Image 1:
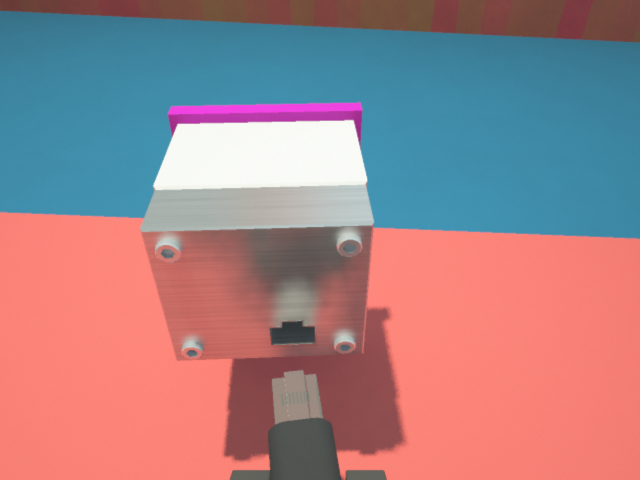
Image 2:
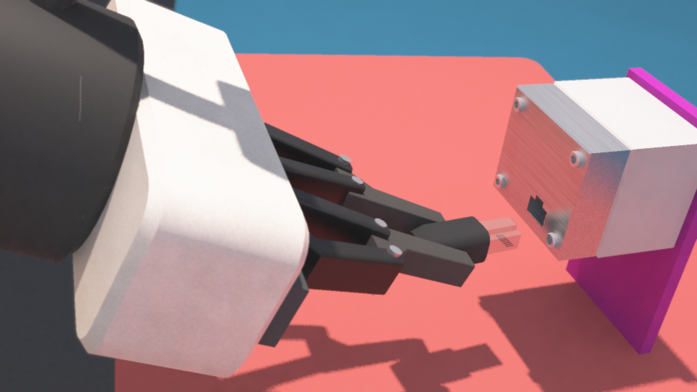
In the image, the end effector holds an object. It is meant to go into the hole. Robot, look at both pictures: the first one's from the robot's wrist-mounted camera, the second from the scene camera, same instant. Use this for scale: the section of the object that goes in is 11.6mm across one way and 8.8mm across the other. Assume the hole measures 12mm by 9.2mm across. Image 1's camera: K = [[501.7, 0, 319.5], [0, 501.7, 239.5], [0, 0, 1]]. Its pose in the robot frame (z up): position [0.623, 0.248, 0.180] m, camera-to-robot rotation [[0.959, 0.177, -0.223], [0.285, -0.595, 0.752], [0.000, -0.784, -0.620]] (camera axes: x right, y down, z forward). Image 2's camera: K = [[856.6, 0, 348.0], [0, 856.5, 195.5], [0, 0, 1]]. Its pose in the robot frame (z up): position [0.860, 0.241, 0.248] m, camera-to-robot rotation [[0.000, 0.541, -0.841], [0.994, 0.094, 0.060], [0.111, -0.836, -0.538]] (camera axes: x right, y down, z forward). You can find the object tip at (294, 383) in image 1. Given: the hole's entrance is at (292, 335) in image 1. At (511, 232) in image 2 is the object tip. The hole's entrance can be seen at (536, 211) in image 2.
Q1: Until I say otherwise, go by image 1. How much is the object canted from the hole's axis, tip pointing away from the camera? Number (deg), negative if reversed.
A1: 0
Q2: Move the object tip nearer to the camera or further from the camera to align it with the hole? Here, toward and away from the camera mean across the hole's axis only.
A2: Nearer
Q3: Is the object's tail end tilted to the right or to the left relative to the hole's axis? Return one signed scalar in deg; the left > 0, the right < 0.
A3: -5
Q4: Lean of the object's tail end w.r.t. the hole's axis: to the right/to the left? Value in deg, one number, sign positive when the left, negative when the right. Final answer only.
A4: -5
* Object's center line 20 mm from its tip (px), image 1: (302, 454)
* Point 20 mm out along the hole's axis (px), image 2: (489, 216)
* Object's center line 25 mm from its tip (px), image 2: (455, 243)
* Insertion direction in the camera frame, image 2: [0.94, -0.09, 0.33]
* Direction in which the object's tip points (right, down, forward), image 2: [0.91, -0.14, 0.40]
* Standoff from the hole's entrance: 9 mm
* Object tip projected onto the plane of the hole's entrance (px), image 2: (531, 230)
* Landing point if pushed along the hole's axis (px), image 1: (294, 356)
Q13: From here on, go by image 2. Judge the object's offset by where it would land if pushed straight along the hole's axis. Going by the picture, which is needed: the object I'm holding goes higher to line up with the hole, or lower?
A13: higher
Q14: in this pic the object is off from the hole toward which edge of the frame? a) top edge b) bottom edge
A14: b
